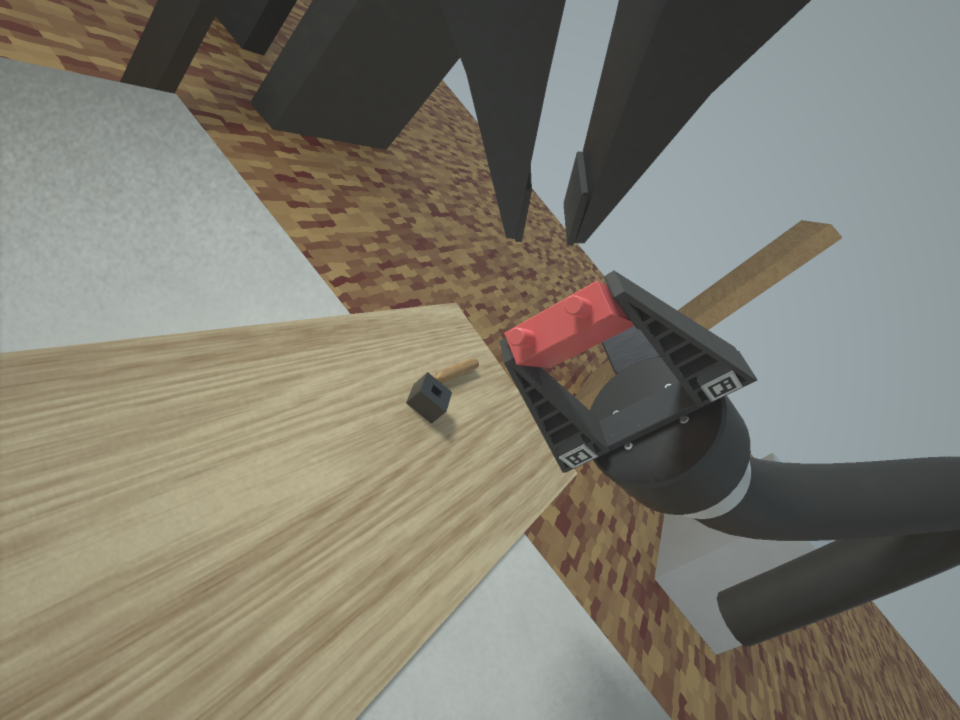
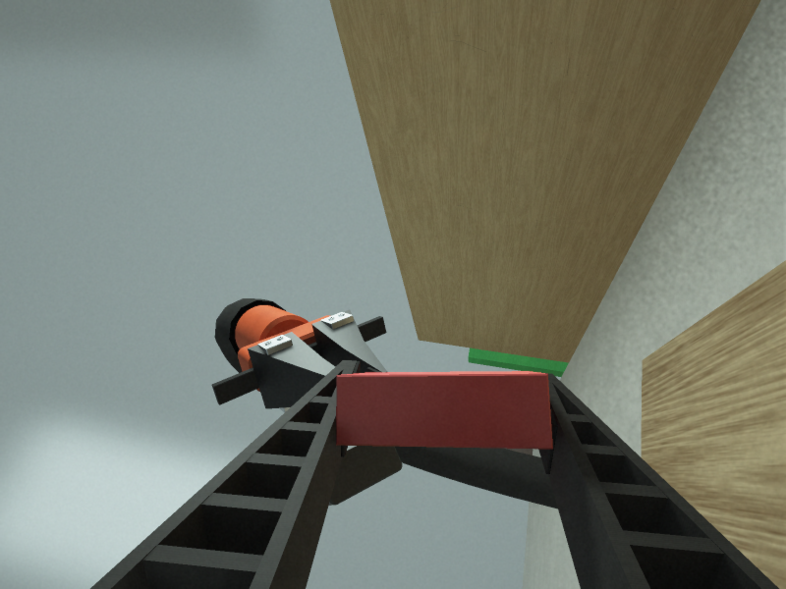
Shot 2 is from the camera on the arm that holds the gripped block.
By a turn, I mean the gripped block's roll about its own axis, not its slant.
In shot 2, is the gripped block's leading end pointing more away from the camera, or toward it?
Away

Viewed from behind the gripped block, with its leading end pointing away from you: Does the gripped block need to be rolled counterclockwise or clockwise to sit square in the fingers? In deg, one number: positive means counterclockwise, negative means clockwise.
-4
